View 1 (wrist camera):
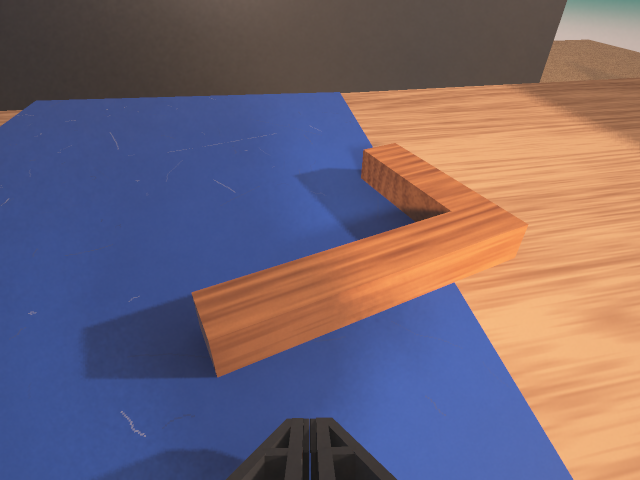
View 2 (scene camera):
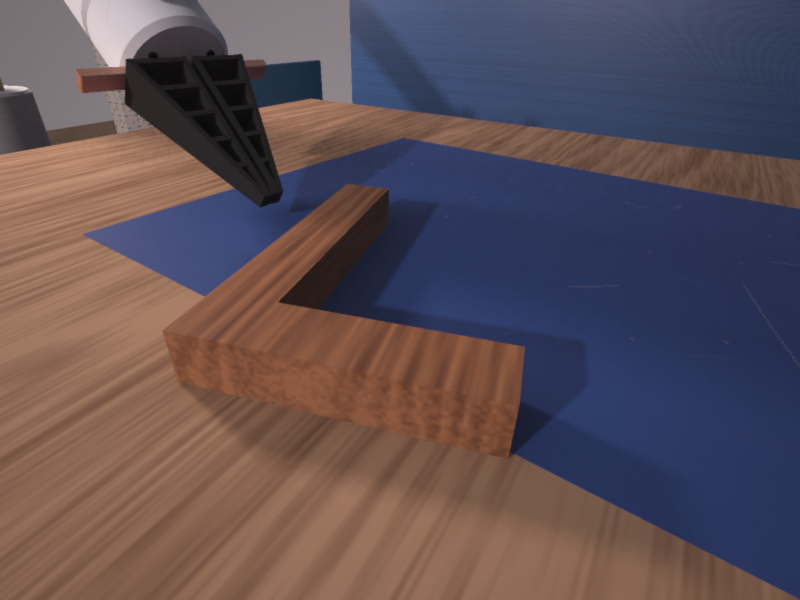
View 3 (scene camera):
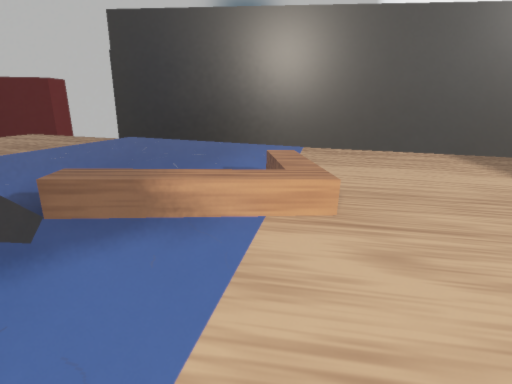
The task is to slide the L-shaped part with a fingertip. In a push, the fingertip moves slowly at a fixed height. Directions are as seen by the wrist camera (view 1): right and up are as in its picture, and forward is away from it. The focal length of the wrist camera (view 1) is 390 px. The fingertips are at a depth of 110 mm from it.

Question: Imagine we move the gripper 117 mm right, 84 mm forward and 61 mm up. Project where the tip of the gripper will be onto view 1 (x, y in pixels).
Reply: [548, 227]

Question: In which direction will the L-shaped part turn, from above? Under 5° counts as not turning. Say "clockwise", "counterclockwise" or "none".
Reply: none

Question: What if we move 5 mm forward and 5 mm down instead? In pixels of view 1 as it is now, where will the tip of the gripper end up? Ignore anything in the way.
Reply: [310, 445]

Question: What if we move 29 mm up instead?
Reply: [309, 332]
